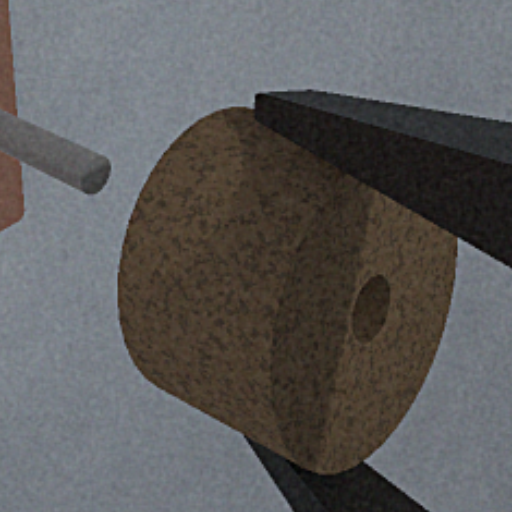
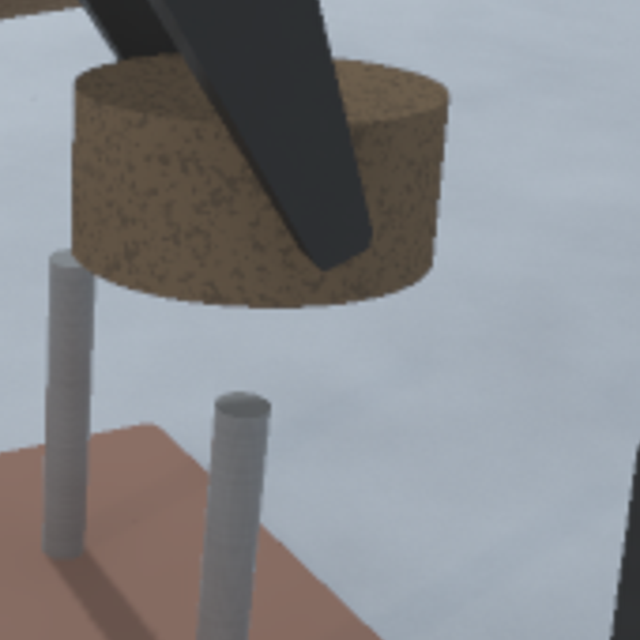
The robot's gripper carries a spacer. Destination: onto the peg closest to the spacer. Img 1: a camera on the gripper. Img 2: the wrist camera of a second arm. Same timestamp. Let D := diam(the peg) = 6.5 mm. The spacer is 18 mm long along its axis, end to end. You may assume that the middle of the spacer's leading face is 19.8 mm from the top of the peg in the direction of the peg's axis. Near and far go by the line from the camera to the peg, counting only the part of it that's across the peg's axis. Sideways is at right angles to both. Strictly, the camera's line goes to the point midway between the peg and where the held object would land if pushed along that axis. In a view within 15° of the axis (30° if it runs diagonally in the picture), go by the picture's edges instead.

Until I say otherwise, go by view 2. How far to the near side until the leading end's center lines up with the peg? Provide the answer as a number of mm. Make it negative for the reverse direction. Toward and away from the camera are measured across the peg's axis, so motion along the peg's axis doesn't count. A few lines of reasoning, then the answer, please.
View 2: leading end at (249, 252), peg at (242, 405)
View 1: leading end at (213, 249), peg at (96, 175)
Let g be the gap along the axis, d the offset away from view 2's camera, and s the offset to the right in view 2
s ≈ -0.8 mm
In view 2 it looks 16.5 mm out along the axis: 0.88 g + 0.47 d = 16.5
In view 1 it looks 2.2 mm across the axis (down is positive): -0.99 d - 0.15 s = 2.2
Solving: g = 19.9 mm, d = -2.1 mm
Answer: -2.1
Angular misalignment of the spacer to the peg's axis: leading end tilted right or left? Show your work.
Leading end at (249, 252)
10 mm back along its center line: (254, 162)
If it were straight, that would be at (256, 165)
The difference has a component of 2.6 px left
At about 9.52 px/mm, that's 2.6 / 9.52 = 0.3 mm
Its tail end leans asin(0.3 / 10) = 2° that way, so its leading end points right
Answer: right
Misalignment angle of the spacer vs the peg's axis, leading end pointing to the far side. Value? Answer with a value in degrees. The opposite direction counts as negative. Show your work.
Leading end at (249, 252)
10 mm back along its center line: (254, 162)
If it were straight, that would be at (256, 165)
The difference has a component of 3.6 px to the far side
At about 3.25 px/mm, that's 3.6 / 3.25 = 1.1 mm
Its tail end leans asin(1.1 / 10) = 6° that way, so its leading end points to the near side
Answer: -6
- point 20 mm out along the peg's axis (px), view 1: (224, 236)
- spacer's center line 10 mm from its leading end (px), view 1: (294, 280)
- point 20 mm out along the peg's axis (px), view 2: (257, 243)
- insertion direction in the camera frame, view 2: [-0.01, 0.88, 0.48]
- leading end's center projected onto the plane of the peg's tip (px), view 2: (235, 413)
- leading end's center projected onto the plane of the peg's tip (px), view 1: (88, 187)
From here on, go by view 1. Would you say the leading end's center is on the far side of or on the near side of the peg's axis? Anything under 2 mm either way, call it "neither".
neither
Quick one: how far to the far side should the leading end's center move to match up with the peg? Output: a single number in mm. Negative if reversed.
0.4
